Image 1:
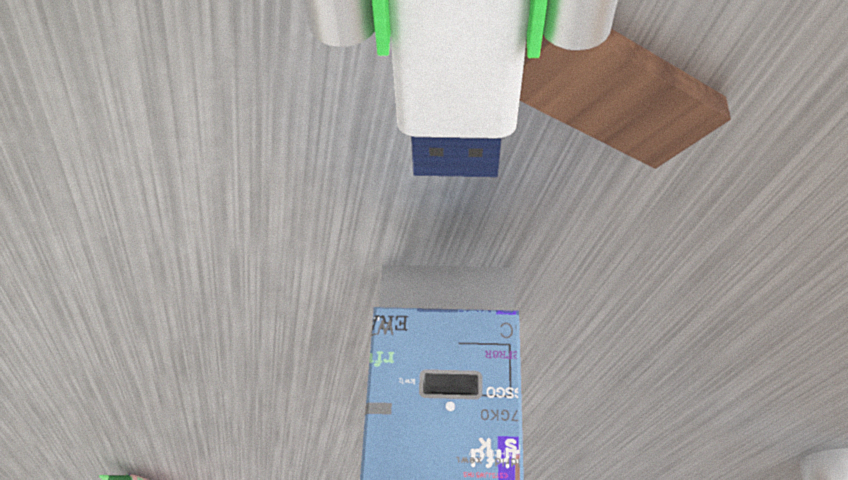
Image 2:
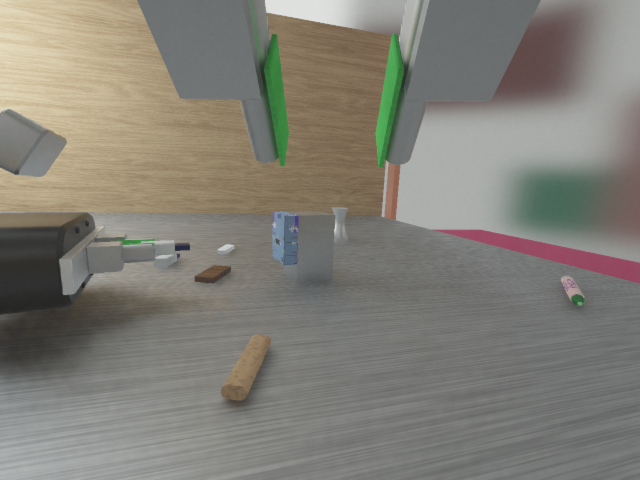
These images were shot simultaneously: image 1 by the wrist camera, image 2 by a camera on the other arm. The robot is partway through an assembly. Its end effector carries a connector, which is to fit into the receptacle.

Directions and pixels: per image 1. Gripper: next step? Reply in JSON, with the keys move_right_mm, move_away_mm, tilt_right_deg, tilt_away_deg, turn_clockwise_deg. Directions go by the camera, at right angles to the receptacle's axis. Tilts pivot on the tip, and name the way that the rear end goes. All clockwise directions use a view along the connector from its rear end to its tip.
{"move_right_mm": 0.0, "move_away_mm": -0.2, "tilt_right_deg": 0, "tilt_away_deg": 0, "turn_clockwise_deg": 0}
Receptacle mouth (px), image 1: x=450, y=384
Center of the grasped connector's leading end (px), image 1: x=455, y=164
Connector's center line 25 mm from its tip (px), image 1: x=458, y=32
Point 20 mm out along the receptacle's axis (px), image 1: x=451, y=348
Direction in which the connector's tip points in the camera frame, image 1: [0.02, 0.53, 0.85]
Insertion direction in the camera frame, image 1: [0.02, 0.53, 0.85]
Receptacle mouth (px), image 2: x=277, y=241
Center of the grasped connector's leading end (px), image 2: x=189, y=246
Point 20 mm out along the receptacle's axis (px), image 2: x=257, y=242
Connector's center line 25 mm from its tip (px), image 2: x=157, y=248
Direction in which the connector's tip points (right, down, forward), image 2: [0.89, -0.05, 0.45]
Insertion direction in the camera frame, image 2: [0.89, -0.05, 0.45]
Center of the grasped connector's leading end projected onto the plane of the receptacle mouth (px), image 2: x=277, y=241
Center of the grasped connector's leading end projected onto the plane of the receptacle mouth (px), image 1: x=450, y=383
